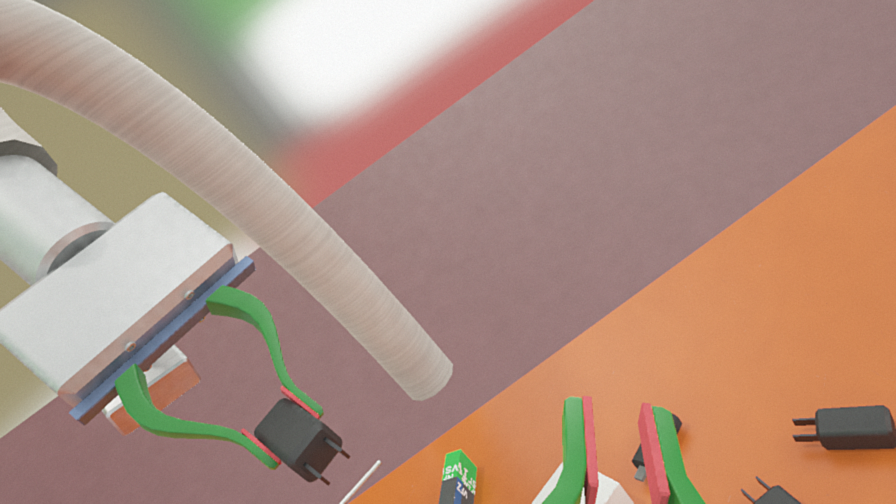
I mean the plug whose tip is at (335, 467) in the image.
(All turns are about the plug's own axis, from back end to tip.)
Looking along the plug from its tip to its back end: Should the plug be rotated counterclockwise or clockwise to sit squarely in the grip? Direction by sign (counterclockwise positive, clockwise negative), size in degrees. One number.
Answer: -6
